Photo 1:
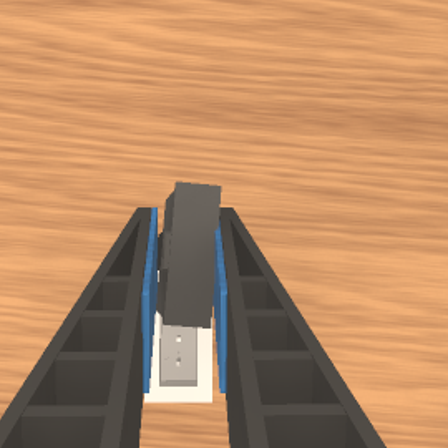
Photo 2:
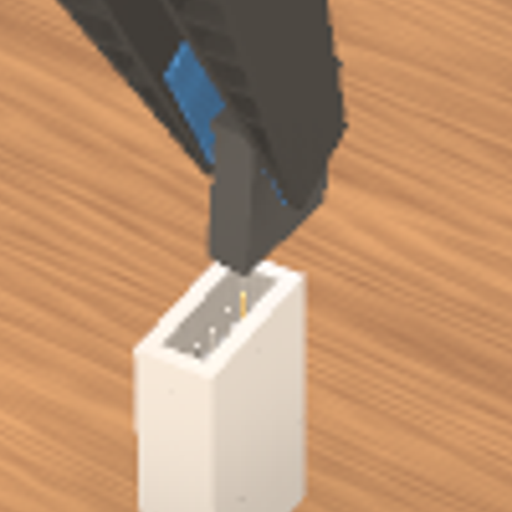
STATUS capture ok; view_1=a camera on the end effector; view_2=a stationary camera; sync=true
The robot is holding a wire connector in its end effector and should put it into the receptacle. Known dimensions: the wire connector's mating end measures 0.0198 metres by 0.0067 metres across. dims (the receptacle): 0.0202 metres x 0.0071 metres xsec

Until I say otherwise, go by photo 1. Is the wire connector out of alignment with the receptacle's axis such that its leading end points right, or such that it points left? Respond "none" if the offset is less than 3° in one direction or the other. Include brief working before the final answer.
Leading end at (178, 255)
20 mm back along its center line: (188, 254)
If it were straight, that would be at (177, 249)
The difference has a component of 11.5 px right
At about 6.19 px/mm, that's 11.5 / 6.19 = 1.9 mm
Its tail end leans asin(1.9 / 20) = 5° that way, so its leading end points left
Answer: Left
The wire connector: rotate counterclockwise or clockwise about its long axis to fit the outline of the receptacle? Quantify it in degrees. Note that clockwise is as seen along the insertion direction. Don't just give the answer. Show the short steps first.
Across its leading end, its midline runs from (173, 311) to (183, 201)
Matched to the receptacle, that would run from (178, 311) to (178, 201)
So it's rolled about 5° clockwise
Answer: Counterclockwise, 5°
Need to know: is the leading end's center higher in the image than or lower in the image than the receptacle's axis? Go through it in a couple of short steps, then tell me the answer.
Leading end at (178, 255), receptacle at (178, 328)
Gap along the axis ≈ 5.5 mm
Pushed straight in, it lands at (178, 256)
Its miss has a component of 71.3 px up in the image
Scale that way ≈ 5.5 px/mm
Offset = 71.3 / 5.5 = 13.0 mm
Answer: Higher
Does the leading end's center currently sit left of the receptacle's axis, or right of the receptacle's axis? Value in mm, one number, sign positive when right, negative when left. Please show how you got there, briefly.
Leading end at (178, 255), receptacle at (178, 328)
Gap along the axis ≈ 5.5 mm
Pushed straight in, it lands at (178, 256)
Its miss has a component of 0.5 px left
Scale that way ≈ 5.26 px/mm
Offset = 0.5 / 5.26 = 0.1 mm
Answer: -0.1
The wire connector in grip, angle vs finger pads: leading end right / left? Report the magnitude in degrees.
Left, 5°
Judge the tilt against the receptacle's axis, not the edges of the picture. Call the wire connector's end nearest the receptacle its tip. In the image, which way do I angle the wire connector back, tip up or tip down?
Tip down
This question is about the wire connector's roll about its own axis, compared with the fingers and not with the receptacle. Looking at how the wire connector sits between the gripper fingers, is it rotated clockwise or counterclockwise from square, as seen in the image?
Clockwise
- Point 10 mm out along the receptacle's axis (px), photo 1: (178, 330)
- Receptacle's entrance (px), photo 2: (220, 311)
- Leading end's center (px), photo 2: (266, 230)
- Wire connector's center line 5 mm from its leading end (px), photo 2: (268, 205)
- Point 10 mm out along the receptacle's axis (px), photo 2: (219, 257)
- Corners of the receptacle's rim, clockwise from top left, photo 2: (235, 263), (278, 279), (204, 361), (161, 344)
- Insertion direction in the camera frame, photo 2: [0.02, 0.82, 0.57]
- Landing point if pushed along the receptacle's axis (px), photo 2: (266, 260)
